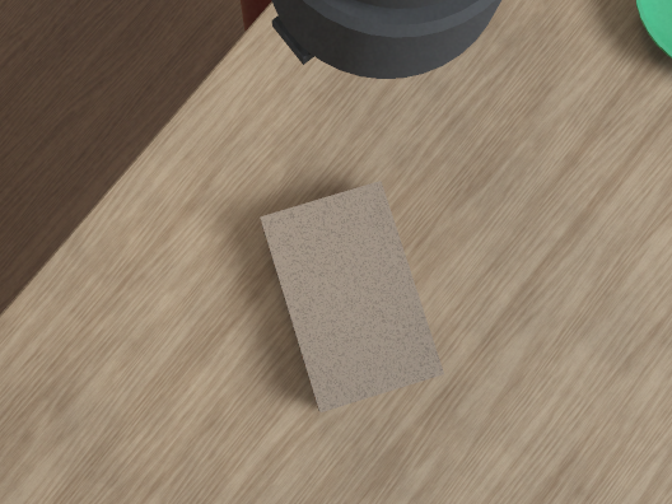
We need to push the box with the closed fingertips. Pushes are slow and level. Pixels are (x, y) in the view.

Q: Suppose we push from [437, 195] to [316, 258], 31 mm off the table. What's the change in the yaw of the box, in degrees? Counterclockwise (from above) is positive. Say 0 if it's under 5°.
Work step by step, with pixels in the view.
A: In the view, it goes mostly left.
The center of mass is at [349, 297].
The push's line passes above the center of mass.
Pushing left, above the center of mass, turns it counterclockwise.
Answer: 34
